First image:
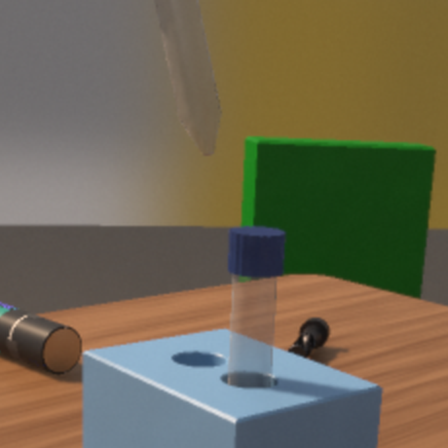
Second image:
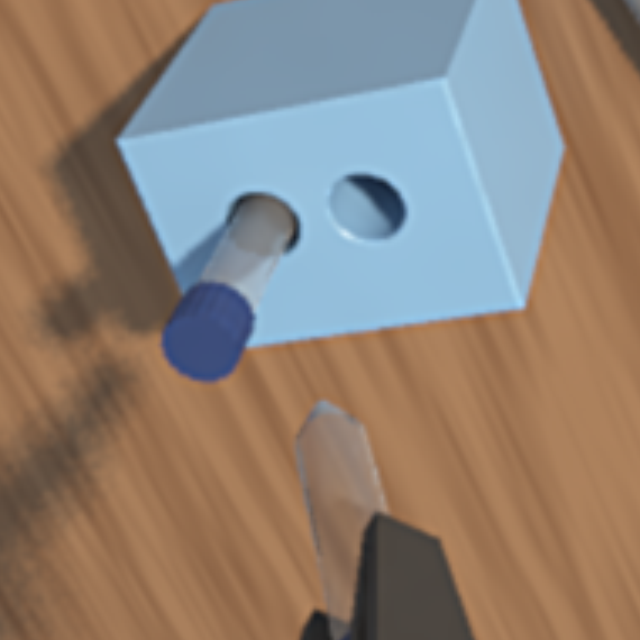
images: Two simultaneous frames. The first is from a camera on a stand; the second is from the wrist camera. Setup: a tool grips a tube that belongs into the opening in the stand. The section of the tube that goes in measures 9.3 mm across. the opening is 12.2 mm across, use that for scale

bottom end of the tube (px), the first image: (208, 154)
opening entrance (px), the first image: (199, 358)
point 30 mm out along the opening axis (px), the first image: (204, 227)
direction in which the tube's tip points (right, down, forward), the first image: [0.20, 0.98, 0.04]
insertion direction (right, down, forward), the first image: [-0.07, 0.94, 0.33]
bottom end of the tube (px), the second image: (322, 408)
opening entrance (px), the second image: (366, 208)
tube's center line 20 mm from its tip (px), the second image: (344, 498)
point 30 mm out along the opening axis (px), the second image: (317, 323)
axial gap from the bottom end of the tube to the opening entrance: 45 mm
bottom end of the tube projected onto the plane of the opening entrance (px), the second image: (394, 222)
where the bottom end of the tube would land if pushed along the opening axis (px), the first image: (201, 353)

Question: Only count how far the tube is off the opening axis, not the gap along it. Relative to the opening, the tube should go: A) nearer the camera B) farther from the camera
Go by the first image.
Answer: A

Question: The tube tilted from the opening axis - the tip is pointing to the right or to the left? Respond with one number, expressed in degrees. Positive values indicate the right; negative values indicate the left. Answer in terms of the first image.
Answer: 14

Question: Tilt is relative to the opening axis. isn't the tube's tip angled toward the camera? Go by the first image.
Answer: yes

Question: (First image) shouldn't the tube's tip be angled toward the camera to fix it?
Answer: no

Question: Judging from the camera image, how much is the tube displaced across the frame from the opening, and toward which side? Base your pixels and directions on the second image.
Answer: 5 mm toward the right
